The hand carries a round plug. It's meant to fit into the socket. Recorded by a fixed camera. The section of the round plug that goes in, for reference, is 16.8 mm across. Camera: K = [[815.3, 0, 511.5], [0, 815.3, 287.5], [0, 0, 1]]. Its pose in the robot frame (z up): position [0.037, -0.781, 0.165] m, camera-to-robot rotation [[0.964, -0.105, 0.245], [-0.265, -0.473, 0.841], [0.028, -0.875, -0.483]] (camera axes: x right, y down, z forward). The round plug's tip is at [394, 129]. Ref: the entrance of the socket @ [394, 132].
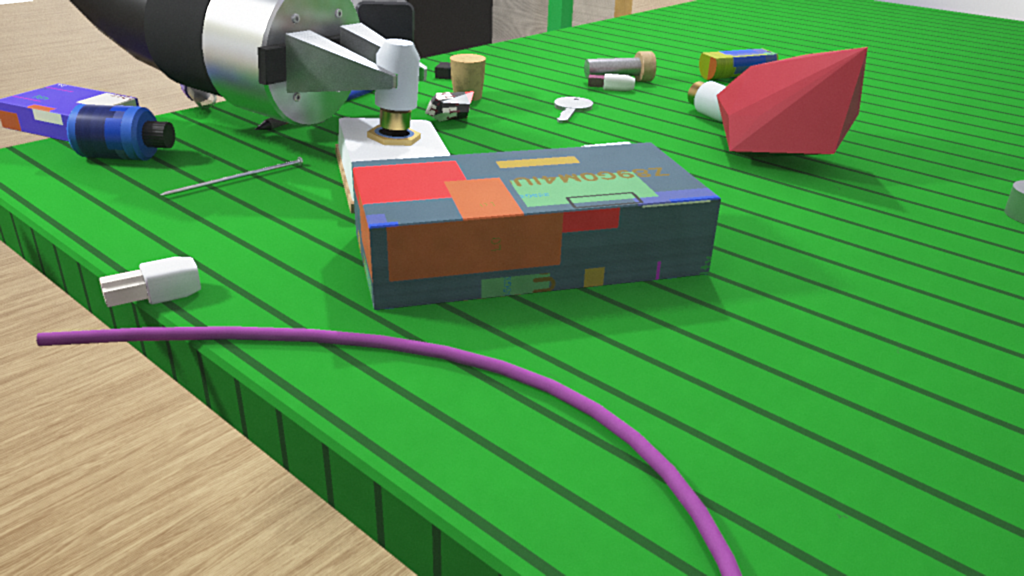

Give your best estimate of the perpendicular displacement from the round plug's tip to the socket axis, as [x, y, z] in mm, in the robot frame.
[0.0, 0.0, 0.0]
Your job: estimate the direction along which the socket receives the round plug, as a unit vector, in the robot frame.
[-0.09, 0.00, -1.00]
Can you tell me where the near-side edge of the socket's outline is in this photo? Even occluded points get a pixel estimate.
[394, 137]
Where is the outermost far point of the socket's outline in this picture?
[394, 127]
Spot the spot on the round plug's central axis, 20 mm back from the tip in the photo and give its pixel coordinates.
[396, 93]
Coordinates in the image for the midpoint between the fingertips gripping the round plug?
[410, 78]
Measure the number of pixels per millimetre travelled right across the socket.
1.9
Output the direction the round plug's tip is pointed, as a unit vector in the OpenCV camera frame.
[-0.11, 0.88, 0.45]
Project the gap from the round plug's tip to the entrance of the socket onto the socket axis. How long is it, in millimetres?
1.3 mm
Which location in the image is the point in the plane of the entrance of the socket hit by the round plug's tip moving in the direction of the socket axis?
[394, 132]
